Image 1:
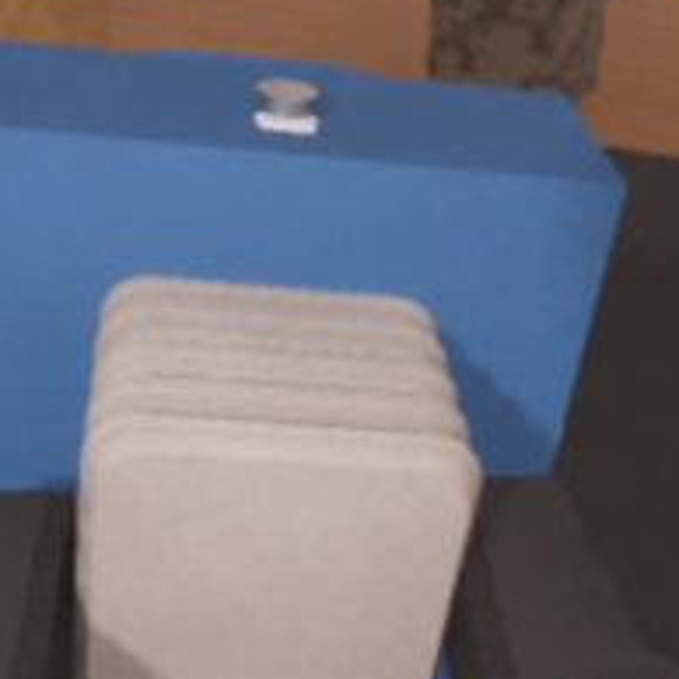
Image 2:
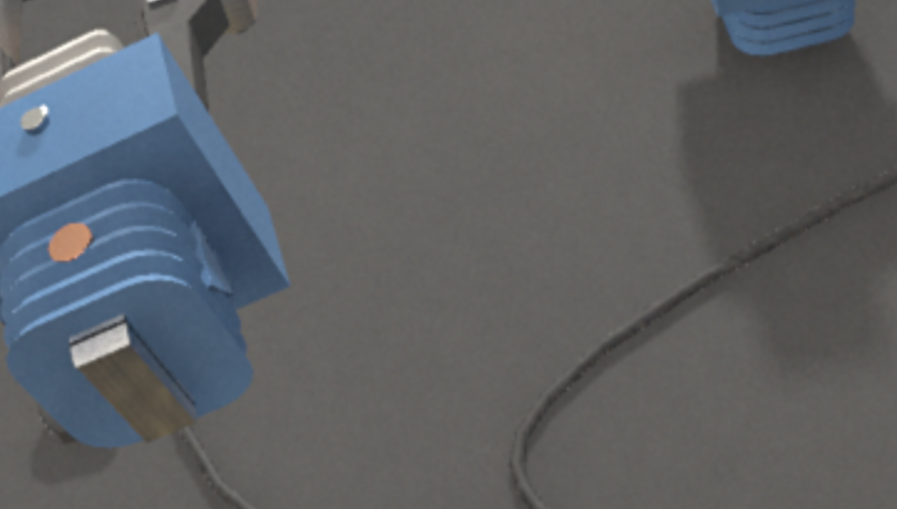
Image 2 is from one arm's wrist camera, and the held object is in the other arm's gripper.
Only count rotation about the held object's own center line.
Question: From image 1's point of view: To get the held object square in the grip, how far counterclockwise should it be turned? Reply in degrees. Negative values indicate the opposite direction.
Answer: +7
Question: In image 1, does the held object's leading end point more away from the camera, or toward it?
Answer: Away
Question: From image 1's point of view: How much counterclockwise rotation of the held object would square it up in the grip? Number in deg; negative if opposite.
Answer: +7
